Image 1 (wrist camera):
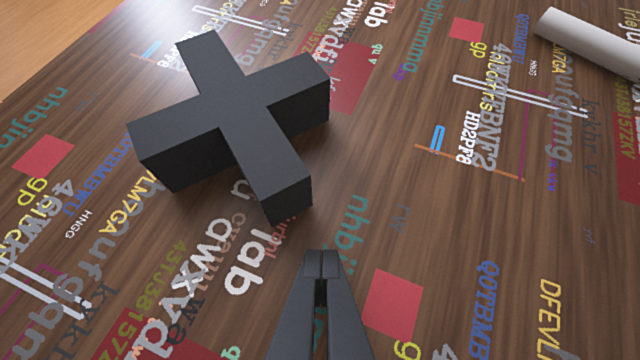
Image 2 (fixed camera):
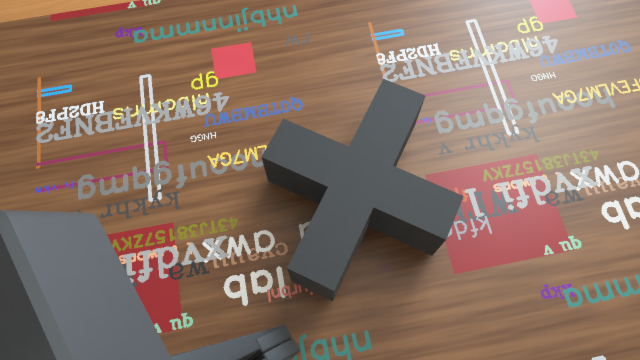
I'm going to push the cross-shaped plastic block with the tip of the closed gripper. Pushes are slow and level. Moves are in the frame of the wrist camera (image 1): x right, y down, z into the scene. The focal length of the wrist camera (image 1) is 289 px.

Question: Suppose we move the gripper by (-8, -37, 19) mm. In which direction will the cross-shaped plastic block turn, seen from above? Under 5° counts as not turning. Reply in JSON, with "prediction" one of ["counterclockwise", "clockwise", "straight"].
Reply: {"prediction": "counterclockwise"}

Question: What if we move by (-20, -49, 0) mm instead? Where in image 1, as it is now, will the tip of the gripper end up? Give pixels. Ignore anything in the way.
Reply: (272, 144)
